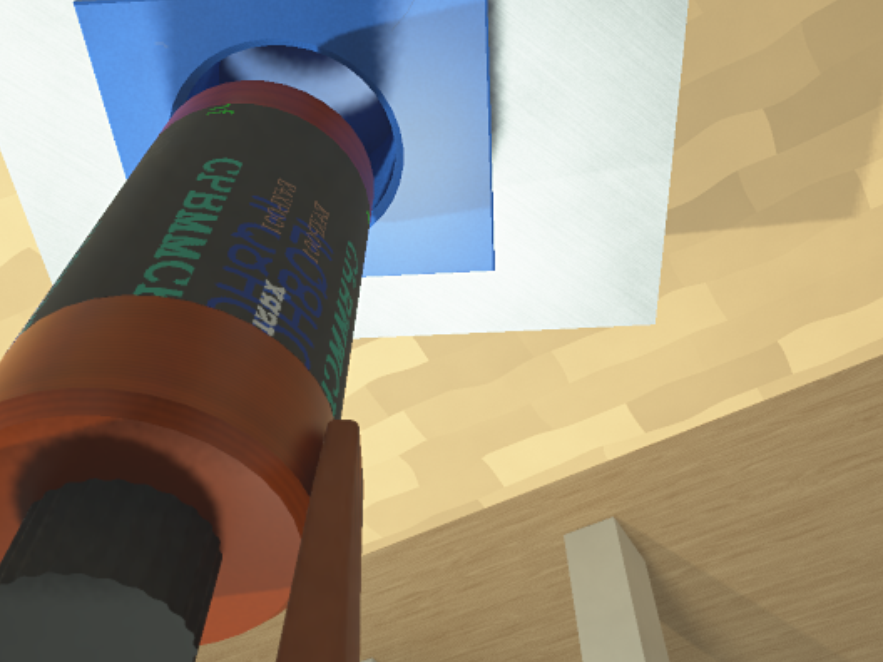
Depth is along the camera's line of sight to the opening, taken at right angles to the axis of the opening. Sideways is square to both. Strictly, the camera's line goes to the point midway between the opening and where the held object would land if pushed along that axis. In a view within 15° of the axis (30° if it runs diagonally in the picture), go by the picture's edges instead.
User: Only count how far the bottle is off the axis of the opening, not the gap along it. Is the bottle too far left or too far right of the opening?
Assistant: left
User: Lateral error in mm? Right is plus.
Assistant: -2 mm
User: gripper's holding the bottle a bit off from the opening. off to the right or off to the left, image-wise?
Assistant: to the left
